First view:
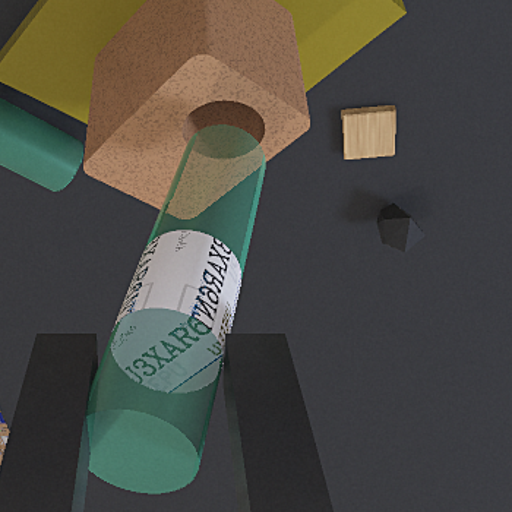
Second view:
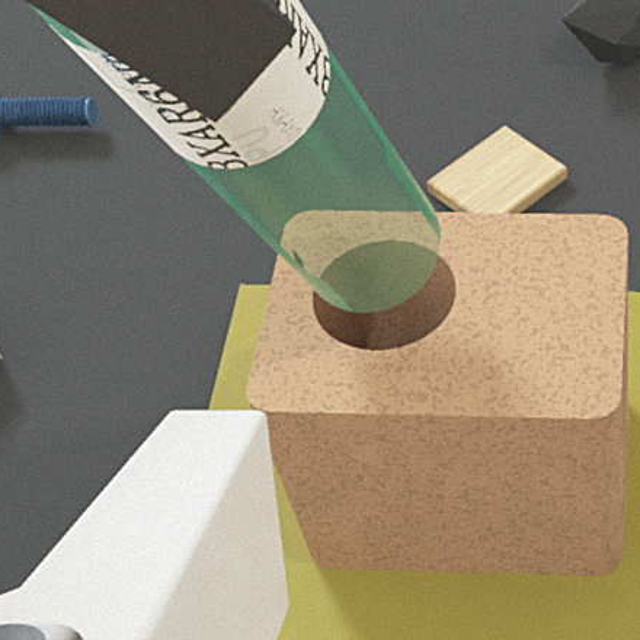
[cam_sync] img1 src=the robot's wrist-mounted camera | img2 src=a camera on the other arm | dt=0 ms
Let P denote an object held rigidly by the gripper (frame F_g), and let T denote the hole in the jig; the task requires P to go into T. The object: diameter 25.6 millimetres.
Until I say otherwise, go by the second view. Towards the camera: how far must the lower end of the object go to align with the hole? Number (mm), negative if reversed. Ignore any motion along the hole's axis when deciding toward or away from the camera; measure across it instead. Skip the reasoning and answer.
-0.1
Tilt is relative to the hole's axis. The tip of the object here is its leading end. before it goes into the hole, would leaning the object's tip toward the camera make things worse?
no
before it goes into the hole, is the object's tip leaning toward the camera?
no
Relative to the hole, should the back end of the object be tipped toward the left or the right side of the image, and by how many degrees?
Toward the right side, 12 degrees
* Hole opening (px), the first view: (223, 130)
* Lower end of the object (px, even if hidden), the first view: (225, 159)
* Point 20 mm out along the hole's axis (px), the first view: (226, 176)
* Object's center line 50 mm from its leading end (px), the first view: (196, 252)
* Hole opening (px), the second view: (384, 293)
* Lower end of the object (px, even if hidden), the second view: (372, 246)
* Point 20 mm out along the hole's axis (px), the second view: (367, 219)
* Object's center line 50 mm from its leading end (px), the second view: (264, 113)
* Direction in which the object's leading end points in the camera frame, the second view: [0.15, 0.26, 0.95]
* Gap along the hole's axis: 13.0 mm
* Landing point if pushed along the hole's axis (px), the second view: (383, 294)
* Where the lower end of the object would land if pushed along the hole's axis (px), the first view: (223, 130)
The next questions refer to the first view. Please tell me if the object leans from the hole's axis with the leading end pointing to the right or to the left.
Right
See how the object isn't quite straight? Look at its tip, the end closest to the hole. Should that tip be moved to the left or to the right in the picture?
Left
